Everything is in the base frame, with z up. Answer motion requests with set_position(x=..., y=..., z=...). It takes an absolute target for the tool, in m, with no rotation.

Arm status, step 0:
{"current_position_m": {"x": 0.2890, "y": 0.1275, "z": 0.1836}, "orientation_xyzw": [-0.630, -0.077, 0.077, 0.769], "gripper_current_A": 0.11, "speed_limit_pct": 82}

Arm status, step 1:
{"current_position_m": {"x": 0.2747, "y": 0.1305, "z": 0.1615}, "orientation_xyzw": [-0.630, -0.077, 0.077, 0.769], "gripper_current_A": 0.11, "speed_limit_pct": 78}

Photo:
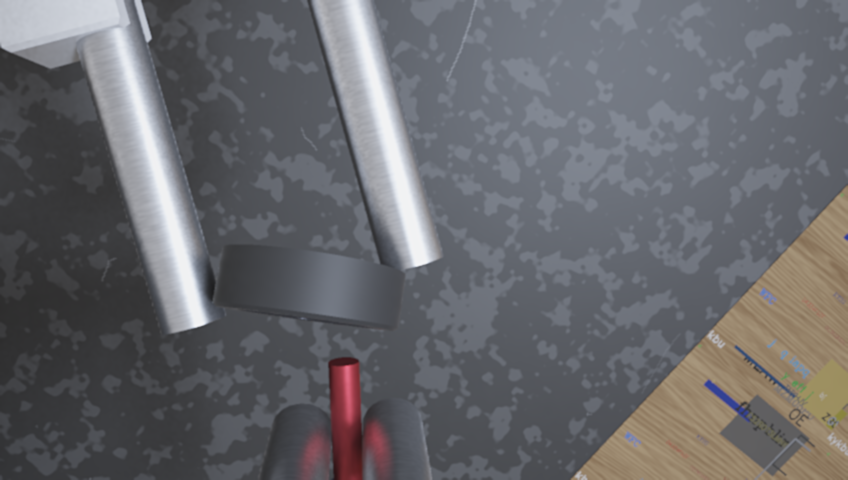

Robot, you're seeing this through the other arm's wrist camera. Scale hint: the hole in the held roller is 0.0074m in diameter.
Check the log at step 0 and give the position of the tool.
{"x": 0.2890, "y": 0.1275, "z": 0.1836}

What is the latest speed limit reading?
78%

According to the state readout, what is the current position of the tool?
{"x": 0.2747, "y": 0.1305, "z": 0.1615}

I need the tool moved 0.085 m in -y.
set_position(x=0.2747, y=0.0455, z=0.1615)
